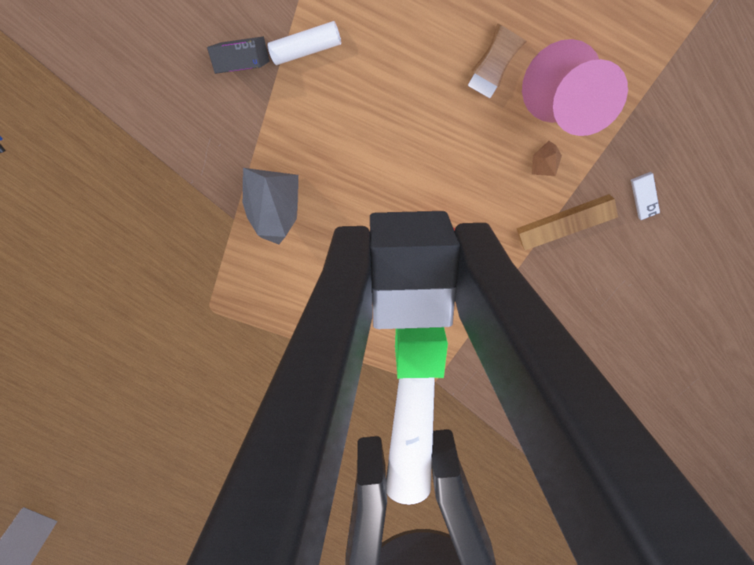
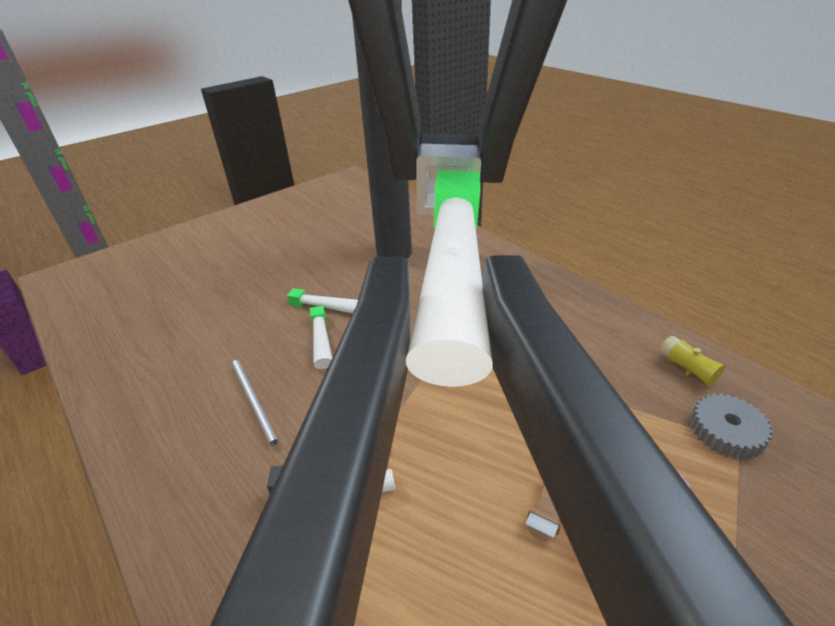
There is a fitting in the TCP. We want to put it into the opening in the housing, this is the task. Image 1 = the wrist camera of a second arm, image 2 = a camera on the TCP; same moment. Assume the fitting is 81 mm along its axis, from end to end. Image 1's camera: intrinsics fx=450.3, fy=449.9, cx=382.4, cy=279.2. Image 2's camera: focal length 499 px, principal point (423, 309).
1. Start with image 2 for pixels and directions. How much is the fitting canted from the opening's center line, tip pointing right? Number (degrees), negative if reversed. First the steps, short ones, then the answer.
Tip at (457, 189)
50 mm back along its center line: (453, 276)
If it were straight, that would be at (459, 270)
The difference has a component of 5.8 px left
At about 3.97 px/mm, that's 5.8 / 3.97 = 1.5 mm
Its back end leans asin(1.5 / 50) = 2° that way, so its tip points right
So: 2
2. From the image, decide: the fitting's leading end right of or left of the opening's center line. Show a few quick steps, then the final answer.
Tip at (457, 189), opening at (447, 187)
Gap along the axis ≈ 6.3 mm
Pushed straight in, it lands at (457, 181)
Its miss has a component of 9.5 px right
Scale that way ≈ 2.92 px/mm
Offset = 9.5 / 2.92 = 3.3 mm
So: Right
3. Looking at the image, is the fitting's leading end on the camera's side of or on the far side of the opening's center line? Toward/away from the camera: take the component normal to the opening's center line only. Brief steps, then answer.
Image 2: tip at (457, 189), opening at (447, 187)
Image 1: tip at (421, 326), opening at (409, 304)
Let g be the gap along the axis, d the offset away from image 2's camera, and s the offset to the right in image 2
s ≈ 3.3 mm
In image 2 it looks 0.6 mm out along the axis: 0.39 g + 0.92 d - 0.02 s = 0.6
In image 1 it looks 6.2 mm out along the axis: 0.82 g - 0.57 d - 0.03 s = 6.2
Solving: g = 6.3 mm, d = -2.0 mm
So: Camera's side
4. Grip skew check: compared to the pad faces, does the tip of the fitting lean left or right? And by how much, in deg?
7° right
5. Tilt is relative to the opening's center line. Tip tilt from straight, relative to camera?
2° toward the camera.
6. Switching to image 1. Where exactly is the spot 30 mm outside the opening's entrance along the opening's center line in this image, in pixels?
(408, 381)
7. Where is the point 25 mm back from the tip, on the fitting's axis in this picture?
(416, 386)
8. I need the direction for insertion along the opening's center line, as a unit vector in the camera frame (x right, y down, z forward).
[-0.01, -0.85, -0.53]
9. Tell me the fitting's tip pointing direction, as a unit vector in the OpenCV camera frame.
[0.02, -0.83, -0.56]
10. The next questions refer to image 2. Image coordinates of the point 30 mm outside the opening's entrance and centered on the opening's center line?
(446, 228)
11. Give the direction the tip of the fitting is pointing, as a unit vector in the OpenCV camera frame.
[0.07, -0.63, 0.77]
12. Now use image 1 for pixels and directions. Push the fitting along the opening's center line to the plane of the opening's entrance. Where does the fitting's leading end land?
(421, 308)
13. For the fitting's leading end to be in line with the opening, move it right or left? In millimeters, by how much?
3.4 mm left
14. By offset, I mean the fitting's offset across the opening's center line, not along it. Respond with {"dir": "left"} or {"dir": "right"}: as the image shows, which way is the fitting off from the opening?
{"dir": "right"}
